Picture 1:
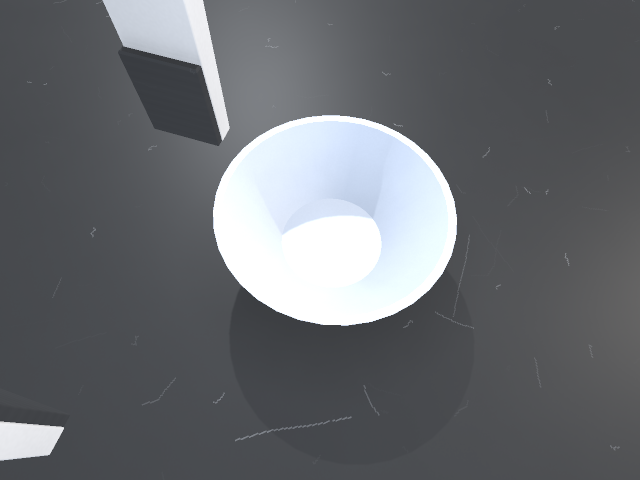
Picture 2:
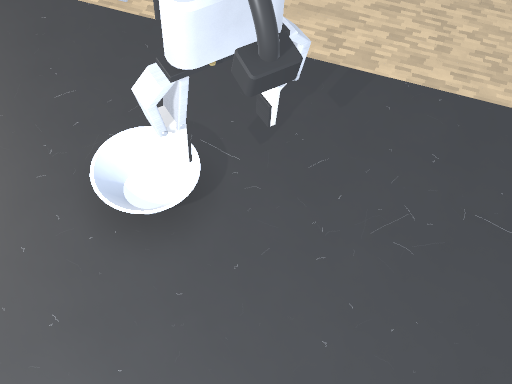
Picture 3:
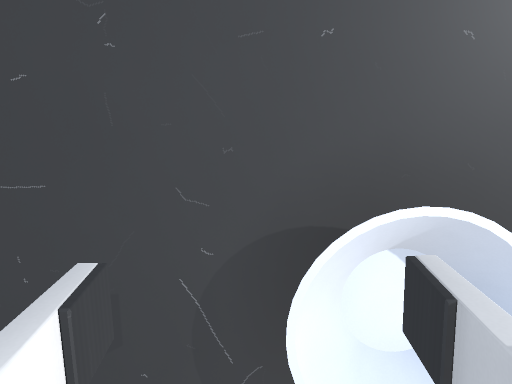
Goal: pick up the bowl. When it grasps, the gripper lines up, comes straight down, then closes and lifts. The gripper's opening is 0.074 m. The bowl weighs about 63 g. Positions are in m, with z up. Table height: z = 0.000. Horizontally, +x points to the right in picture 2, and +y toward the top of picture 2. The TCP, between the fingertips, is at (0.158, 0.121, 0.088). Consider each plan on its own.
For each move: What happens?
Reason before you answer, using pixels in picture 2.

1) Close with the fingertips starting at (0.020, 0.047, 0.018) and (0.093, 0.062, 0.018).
Open fingertips: (65, 248) and (150, 236)
Their height above the table: 0.018 m
Way in: clear.
Between the pads: nothing. They close 0.002 m to the side of it.
Answer: The fingers miss it, and close on air.

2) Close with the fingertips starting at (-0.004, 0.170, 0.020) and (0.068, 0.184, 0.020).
Open fingertips: (60, 138) and (136, 128)
Their height above the table: 0.020 m
Way in: clear.
Between the pads: nothing. They close 0.002 m to the side of it.
Answer: The fingers miss it, and close on air.
